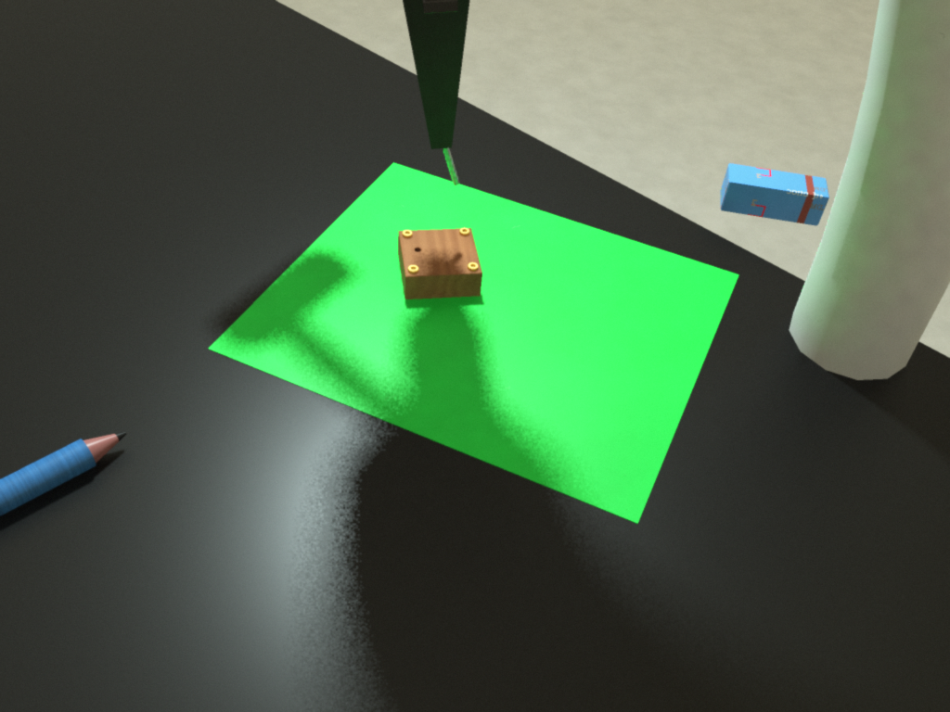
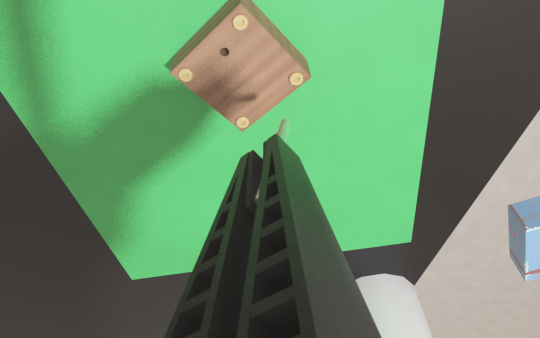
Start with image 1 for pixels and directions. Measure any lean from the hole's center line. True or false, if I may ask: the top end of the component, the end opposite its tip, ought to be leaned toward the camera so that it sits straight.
False

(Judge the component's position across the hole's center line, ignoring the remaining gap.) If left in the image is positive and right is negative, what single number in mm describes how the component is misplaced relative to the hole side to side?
-22.8 mm

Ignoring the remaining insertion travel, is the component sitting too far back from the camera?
Yes.

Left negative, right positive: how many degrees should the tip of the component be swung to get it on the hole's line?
-17°
